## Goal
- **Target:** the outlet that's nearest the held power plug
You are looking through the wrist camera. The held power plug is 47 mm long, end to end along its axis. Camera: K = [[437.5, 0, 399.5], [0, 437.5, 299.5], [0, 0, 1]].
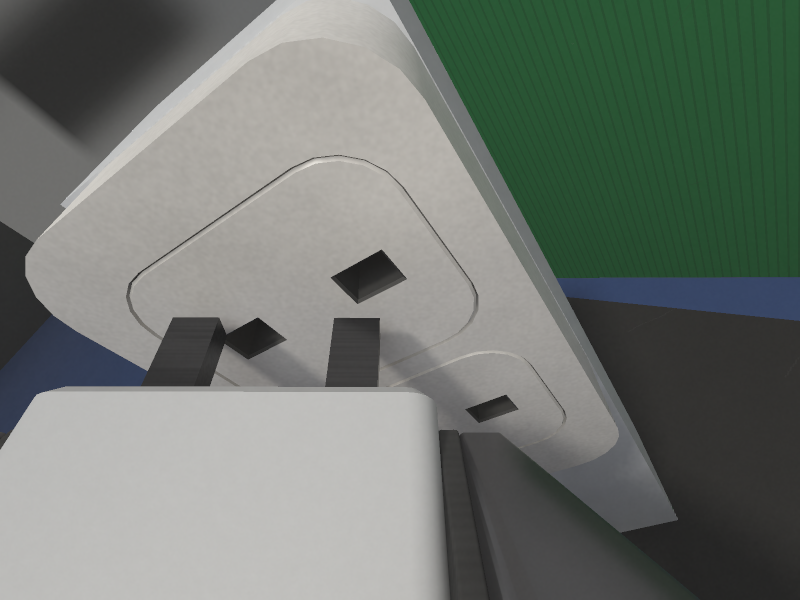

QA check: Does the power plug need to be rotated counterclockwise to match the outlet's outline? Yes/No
Yes

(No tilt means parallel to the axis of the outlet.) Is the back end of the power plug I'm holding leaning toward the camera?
No.

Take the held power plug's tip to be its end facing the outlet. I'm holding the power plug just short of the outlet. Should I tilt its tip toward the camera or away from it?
Away from the camera.

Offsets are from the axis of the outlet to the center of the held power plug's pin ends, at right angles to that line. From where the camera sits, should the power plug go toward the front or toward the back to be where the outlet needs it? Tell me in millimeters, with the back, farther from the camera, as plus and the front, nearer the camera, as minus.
-1.2 mm

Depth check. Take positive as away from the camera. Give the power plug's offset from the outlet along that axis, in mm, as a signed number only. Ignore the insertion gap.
+1.2

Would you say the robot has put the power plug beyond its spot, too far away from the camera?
Yes

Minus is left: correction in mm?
3.4 mm

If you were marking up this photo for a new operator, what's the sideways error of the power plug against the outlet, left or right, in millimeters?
Left, 3.4 mm

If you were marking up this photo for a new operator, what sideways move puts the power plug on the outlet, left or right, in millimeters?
Right, 3.4 mm
